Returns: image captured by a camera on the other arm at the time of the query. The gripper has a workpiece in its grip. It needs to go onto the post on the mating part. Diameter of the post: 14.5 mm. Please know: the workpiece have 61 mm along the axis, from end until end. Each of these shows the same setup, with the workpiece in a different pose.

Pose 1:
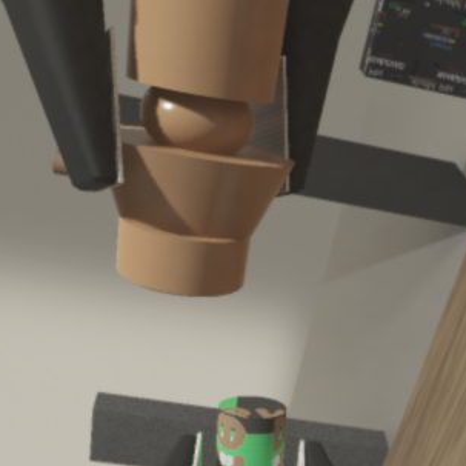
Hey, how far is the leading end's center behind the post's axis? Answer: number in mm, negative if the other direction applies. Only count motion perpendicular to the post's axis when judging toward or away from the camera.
-2

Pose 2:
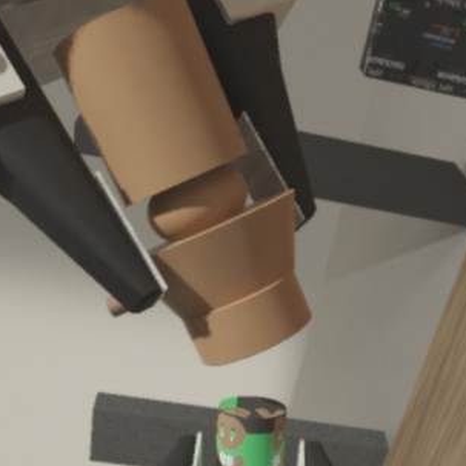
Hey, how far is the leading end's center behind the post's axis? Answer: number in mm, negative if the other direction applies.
0

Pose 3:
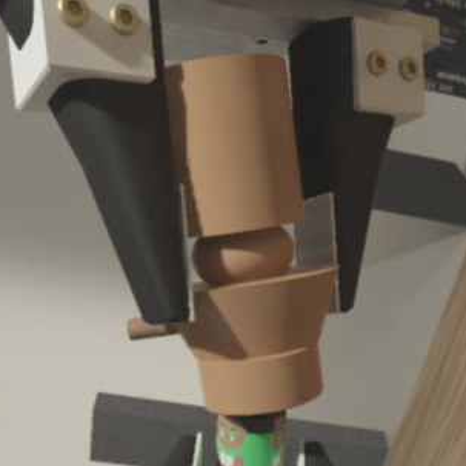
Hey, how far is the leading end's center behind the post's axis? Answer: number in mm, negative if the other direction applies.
-4

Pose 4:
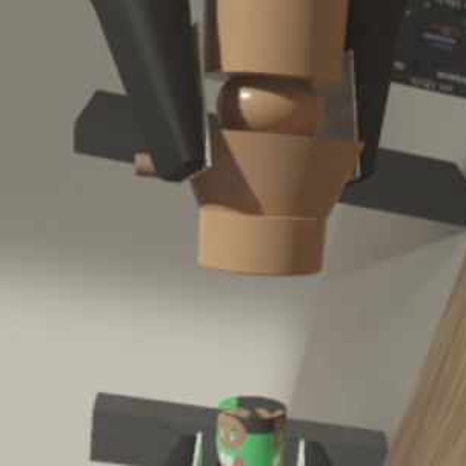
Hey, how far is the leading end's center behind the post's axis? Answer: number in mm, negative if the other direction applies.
0
